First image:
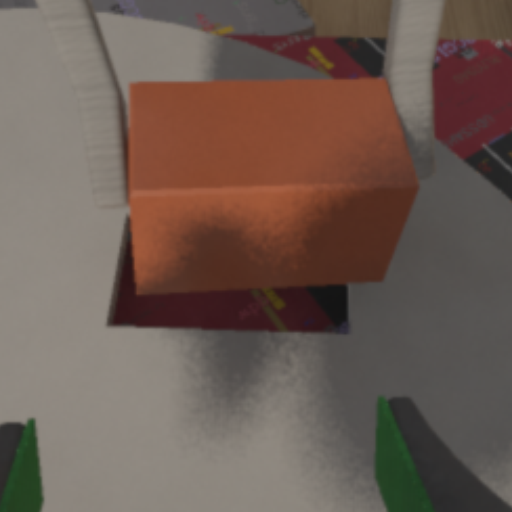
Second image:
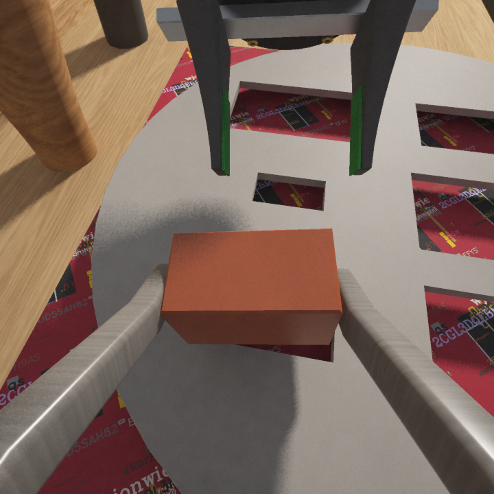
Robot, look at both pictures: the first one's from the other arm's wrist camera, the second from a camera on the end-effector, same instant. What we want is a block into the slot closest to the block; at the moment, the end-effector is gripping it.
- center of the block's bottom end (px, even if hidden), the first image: (255, 234)
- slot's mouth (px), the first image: (232, 270)
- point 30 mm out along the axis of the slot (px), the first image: (226, 193)
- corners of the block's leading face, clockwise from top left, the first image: (139, 191), (355, 183), (377, 280), (140, 293)
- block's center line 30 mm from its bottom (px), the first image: (267, 143)
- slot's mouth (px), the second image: (270, 314)
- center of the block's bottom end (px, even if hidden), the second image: (257, 308)
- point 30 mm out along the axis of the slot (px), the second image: (275, 282)
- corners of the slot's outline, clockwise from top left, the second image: (216, 273), (336, 292), (333, 362), (199, 338)
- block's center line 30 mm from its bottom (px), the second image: (250, 273)
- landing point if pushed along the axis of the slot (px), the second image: (257, 318)
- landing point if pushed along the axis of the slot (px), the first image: (256, 260)
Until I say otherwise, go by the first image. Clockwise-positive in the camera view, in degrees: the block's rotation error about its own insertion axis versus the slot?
-8°
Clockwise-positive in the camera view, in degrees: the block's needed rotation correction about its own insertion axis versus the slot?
8°
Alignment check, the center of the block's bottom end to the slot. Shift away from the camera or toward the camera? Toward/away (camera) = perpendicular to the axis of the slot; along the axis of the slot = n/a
toward
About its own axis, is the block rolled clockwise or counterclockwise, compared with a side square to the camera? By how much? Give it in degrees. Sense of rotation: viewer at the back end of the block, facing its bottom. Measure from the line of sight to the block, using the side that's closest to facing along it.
counterclockwise, 12°
